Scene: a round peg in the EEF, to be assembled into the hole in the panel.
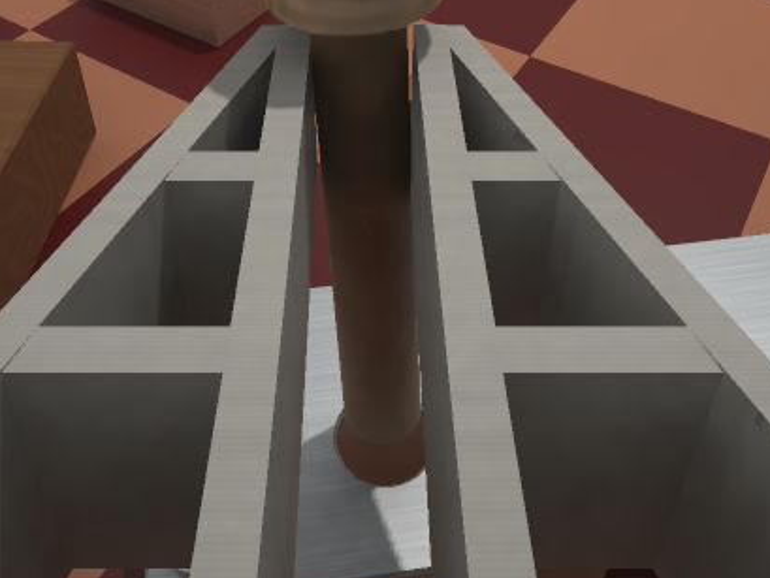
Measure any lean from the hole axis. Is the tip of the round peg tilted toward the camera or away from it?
toward
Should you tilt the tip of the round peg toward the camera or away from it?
away
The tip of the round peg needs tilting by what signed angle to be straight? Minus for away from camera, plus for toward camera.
-6°
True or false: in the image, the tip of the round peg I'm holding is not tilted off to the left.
True
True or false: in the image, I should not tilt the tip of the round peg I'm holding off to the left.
False
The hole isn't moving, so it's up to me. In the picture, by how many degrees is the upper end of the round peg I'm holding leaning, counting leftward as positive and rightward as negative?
2°
